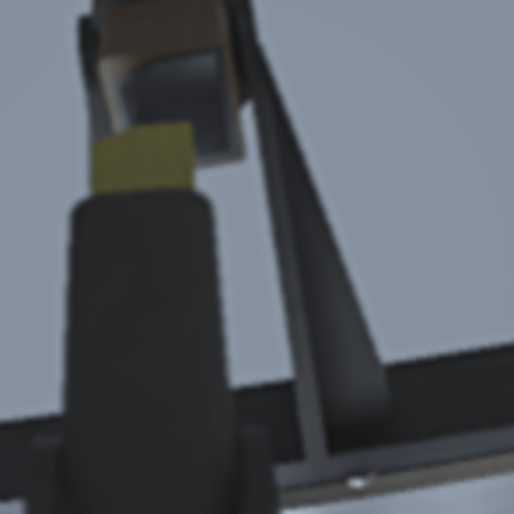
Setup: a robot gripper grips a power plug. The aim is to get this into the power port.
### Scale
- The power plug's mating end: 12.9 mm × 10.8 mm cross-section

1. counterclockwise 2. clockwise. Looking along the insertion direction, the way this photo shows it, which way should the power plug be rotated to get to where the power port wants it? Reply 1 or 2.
1
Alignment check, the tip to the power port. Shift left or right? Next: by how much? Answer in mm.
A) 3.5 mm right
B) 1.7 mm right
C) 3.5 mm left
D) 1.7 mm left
A
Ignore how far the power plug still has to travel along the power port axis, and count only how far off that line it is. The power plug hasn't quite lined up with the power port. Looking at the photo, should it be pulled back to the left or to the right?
It should be pulled back to the right.
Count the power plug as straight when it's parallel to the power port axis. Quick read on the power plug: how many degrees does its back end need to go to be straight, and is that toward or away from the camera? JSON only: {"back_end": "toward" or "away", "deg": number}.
{"back_end": "toward", "deg": 9}
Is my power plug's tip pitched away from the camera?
No.
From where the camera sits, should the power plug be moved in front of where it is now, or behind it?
in front
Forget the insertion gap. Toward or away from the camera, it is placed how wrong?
Too far away from the camera
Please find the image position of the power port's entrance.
[175, 112]
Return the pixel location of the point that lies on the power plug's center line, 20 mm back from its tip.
[149, 311]
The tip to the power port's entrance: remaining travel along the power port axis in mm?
8.4 mm
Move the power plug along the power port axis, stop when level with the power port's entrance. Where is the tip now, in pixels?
[145, 128]
